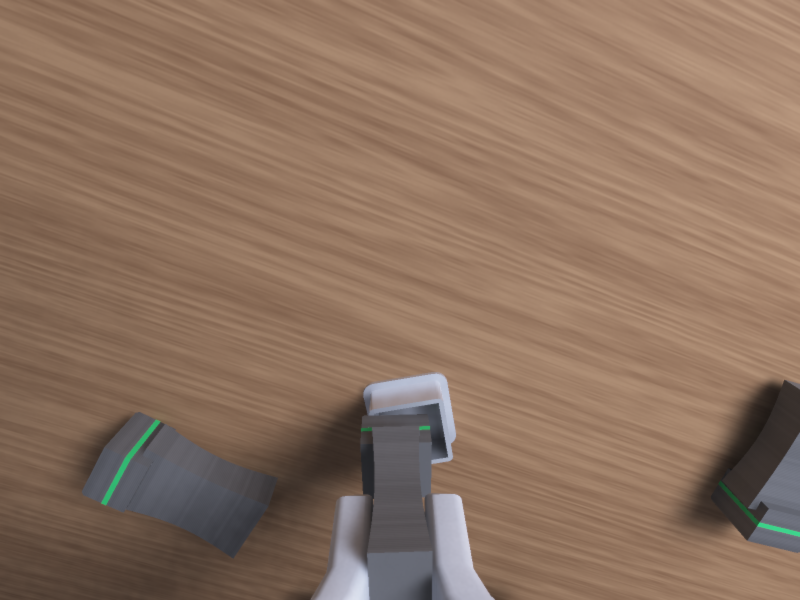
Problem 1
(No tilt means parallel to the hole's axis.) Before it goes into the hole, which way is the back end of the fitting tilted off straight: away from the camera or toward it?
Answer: The back end is tilted 3° away from the camera.
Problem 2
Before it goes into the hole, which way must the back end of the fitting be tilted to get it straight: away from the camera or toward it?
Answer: The back end must be tilted 3° toward the camera.
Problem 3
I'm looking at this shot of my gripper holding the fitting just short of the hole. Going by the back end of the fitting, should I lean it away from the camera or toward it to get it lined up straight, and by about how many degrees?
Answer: Toward the camera, 3°
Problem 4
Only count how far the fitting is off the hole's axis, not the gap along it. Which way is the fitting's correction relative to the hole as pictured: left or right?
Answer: Right
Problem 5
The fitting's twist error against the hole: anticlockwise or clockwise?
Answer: The twist error is clockwise.
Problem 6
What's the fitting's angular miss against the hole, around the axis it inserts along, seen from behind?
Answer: 9 degrees clockwise
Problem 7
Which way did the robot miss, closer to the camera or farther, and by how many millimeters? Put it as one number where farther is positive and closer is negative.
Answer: +0.7 mm
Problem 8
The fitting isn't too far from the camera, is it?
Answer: Yes, it is.
